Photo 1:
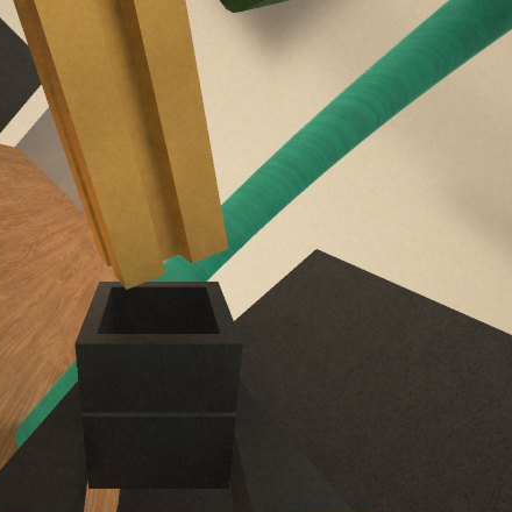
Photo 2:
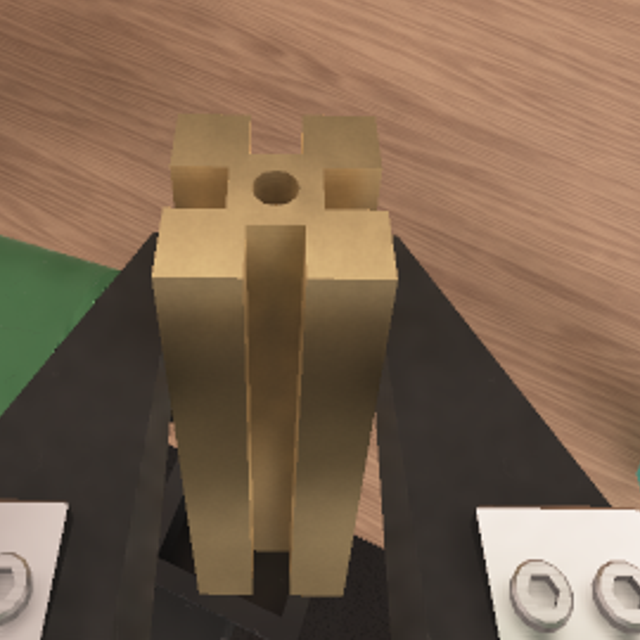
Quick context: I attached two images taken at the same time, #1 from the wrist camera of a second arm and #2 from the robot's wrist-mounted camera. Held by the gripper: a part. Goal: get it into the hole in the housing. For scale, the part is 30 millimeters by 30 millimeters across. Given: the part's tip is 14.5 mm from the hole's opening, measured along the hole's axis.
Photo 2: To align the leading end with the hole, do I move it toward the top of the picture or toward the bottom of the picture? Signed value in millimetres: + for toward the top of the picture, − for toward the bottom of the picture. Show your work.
Leading end at (271, 518), hole at (244, 514)
Gap along the axis ≈ 14.5 mm
Pushed straight in, it lands at (272, 526)
Its miss has a component of 12.4 px toward the bottom of the picture
Scale that way ≈ 4.77 px/mm
Offset = 12.4 / 4.77 = 2.6 mm
=> +2.6

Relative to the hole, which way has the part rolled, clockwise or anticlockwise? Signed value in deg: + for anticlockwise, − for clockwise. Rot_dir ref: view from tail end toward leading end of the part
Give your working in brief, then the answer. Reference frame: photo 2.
Across its leading end, its midline runs from (204, 517) to (338, 518)
Matched to the hole, that would run from (211, 492) to (335, 545)
So it's rolled about 21° anticlockwise
=> +21

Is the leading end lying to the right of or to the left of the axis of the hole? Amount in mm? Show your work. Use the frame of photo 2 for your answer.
Leading end at (271, 518), hole at (244, 514)
Gap along the axis ≈ 14.5 mm
Pushed straight in, it lands at (272, 526)
Its miss has a component of 27.6 px to the right
Scale that way ≈ 4.17 px/mm
Offset = 27.6 / 4.17 = 6.6 mm
=> Right, 6.6 mm

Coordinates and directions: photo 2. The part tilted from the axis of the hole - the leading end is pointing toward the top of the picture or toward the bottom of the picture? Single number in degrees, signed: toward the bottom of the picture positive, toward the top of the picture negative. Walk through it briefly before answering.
Leading end at (271, 518)
50 mm back along its center line: (273, 402)
If it were straight, that would be at (271, 477)
The difference has a component of 76.8 px toward the top of the picture
At about 6.09 px/mm, that's 76.8 / 6.09 = 12.6 mm
Its tail end leans asin(12.6 / 50) = 15° that way, so its leading end points toward the bottom of the picture
=> +15
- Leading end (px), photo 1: (158, 252)
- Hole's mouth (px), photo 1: (158, 307)
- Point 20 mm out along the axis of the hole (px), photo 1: (158, 241)
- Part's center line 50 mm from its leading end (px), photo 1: (109, 64)
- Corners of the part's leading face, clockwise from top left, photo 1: (99, 256), (182, 225), (228, 248), (126, 289)
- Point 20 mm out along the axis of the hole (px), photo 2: (241, 501)
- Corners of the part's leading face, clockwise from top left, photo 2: (209, 450), (335, 451), (342, 596), (199, 594)
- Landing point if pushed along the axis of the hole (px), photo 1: (158, 297)
